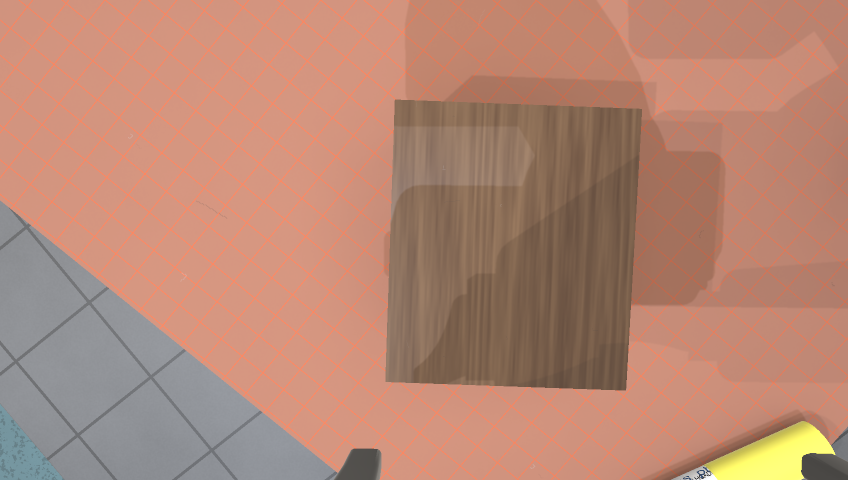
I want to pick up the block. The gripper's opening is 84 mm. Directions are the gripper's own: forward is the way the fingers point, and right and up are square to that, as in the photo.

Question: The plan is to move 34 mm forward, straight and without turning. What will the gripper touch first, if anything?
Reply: Nothing

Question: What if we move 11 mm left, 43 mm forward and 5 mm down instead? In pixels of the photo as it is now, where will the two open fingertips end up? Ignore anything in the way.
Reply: (354, 404) and (651, 407)

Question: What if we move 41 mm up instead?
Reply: (382, 256) and (811, 260)

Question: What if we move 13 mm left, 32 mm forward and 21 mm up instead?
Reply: (342, 323) and (667, 326)

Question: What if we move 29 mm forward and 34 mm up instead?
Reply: (391, 276) and (724, 279)

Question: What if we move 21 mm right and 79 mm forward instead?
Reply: (458, 354) and (697, 357)
